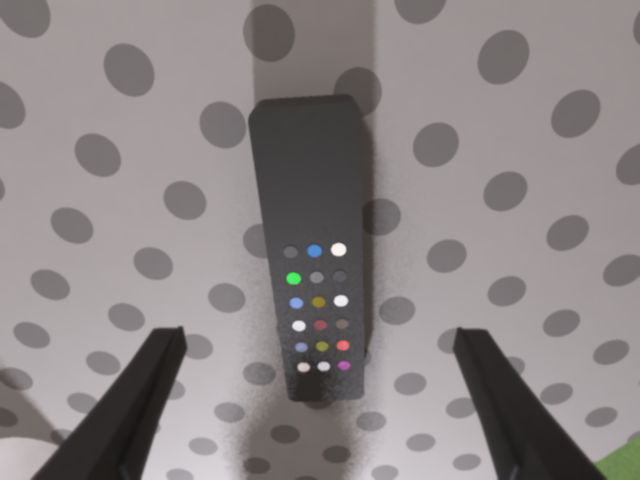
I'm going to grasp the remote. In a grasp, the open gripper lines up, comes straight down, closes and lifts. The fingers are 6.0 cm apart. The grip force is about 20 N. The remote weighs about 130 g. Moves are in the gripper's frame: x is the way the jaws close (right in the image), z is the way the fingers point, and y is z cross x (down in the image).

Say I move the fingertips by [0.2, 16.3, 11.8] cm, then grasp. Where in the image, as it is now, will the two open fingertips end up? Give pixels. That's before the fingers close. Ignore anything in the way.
[277, 398] and [367, 398]

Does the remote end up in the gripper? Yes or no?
No

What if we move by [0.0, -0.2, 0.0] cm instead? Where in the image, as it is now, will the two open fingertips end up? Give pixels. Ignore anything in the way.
[184, 328] and [456, 329]

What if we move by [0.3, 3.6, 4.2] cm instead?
[244, 331] and [413, 332]

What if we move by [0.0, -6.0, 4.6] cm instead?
[200, 26] and [442, 27]

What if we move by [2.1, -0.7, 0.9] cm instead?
[280, 287] and [538, 288]

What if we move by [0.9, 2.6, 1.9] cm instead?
[250, 359] and [453, 359]

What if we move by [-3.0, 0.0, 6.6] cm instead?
[155, 210] and [321, 210]

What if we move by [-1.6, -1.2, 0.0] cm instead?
[101, 291] and [389, 292]
